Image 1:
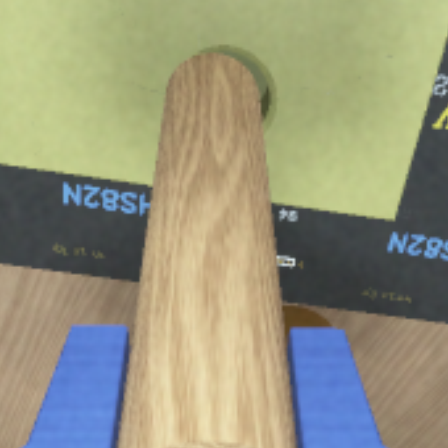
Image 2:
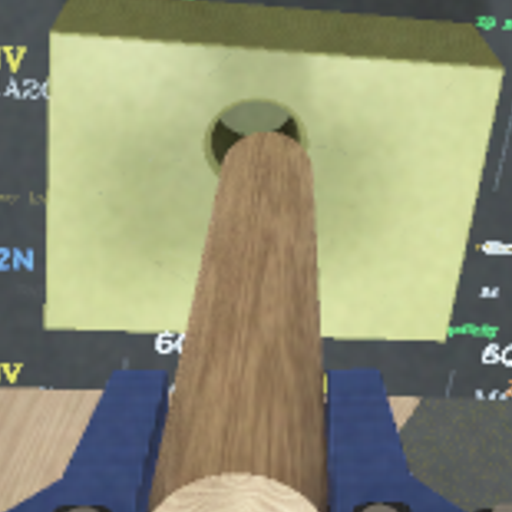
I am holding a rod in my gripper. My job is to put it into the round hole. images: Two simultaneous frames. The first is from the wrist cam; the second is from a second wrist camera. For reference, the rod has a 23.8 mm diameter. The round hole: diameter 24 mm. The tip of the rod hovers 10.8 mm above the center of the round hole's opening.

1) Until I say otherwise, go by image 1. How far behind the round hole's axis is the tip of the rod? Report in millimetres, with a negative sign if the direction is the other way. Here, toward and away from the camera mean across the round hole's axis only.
-2.4

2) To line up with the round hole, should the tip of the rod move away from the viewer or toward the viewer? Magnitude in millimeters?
away, 2.4 mm

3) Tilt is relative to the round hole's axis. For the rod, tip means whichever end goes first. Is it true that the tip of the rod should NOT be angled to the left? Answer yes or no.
yes

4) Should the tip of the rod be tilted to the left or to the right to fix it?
The tip should be tilted to the right.

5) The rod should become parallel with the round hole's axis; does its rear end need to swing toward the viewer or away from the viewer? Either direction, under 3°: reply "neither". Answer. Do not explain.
toward

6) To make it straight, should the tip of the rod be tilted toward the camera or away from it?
The tip should be tilted 7° away from the camera.
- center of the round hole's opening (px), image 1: (225, 100)
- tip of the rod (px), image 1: (212, 100)
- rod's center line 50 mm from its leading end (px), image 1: (211, 208)
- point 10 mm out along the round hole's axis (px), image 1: (223, 112)
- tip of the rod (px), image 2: (267, 175)
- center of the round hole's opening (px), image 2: (256, 144)
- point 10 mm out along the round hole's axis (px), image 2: (256, 163)
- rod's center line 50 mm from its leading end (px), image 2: (258, 275)
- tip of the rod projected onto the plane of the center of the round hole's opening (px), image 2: (265, 154)
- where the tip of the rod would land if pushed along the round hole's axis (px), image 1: (215, 88)
